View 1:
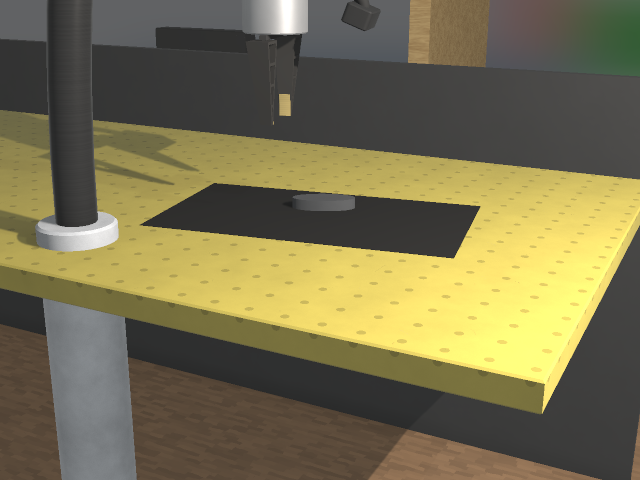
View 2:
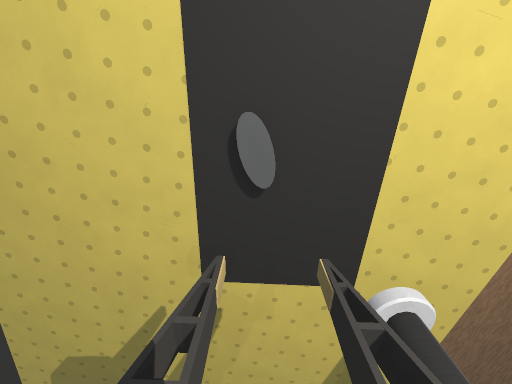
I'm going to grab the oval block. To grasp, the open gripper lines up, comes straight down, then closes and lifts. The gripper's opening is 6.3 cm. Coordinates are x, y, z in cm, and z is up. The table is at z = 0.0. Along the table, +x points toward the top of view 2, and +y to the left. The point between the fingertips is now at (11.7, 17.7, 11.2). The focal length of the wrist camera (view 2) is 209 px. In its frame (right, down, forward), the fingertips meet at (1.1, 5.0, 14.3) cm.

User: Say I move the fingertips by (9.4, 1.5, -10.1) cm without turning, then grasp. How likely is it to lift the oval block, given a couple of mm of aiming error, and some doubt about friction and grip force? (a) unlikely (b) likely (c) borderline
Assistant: c
